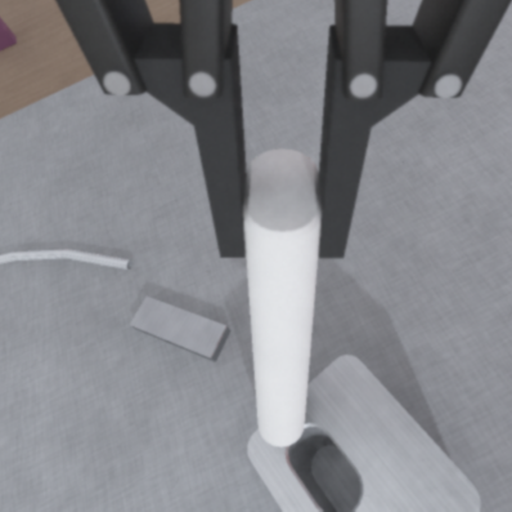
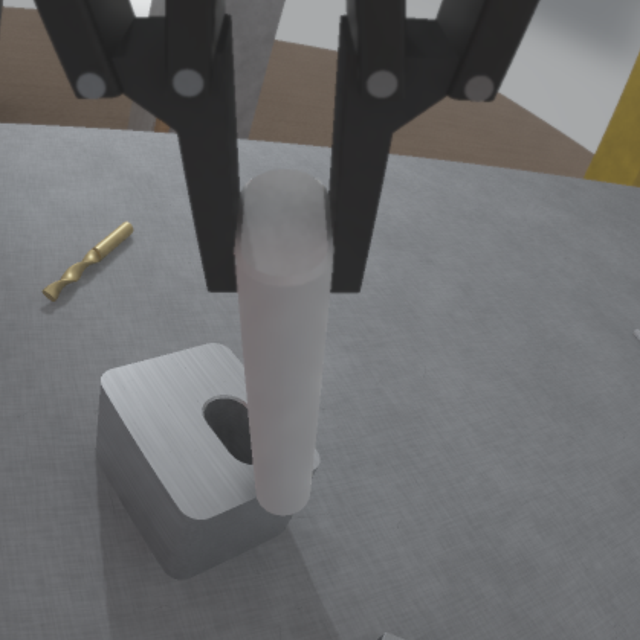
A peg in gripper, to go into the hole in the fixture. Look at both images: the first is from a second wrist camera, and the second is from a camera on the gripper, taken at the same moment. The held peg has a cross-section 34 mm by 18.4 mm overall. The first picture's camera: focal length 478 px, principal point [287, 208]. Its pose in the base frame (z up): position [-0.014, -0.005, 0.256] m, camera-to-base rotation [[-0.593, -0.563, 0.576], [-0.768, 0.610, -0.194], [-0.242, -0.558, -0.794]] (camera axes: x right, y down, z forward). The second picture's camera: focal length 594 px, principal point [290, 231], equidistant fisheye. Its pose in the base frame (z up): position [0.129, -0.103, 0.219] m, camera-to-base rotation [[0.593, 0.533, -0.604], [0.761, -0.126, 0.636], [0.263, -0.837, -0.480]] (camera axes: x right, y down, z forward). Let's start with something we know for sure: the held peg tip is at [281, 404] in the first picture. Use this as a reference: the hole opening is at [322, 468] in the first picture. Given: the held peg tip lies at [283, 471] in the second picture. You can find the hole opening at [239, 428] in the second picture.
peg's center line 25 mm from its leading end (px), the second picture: [283, 439]
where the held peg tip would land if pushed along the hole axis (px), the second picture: [277, 483]
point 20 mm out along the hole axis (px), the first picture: [312, 461]

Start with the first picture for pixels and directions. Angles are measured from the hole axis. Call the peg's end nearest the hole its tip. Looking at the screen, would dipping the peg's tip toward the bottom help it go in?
No

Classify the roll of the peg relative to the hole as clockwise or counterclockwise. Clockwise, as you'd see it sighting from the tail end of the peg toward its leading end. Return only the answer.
clockwise

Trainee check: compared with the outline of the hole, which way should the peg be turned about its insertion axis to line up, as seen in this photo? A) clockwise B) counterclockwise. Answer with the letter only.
B
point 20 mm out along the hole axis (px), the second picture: [251, 393]

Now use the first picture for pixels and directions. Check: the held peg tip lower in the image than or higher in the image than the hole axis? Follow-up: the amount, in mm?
22.9 mm higher

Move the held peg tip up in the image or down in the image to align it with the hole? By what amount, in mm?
22.9 mm down
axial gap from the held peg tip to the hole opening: 7.4 mm
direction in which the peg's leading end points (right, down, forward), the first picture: [-0.01, 0.74, 0.67]
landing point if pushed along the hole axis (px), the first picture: [285, 408]

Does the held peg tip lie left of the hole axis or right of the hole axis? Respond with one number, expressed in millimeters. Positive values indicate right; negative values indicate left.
-15.0

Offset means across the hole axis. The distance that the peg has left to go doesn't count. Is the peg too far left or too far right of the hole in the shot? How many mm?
Left, 15.0 mm

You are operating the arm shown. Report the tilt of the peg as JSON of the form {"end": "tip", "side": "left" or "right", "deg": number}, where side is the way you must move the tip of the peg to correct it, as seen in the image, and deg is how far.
{"end": "tip", "side": "right", "deg": 14}
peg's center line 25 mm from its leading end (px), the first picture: [281, 373]

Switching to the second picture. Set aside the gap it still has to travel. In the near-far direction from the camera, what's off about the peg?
It's too near the camera.

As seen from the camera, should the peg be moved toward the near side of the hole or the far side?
far
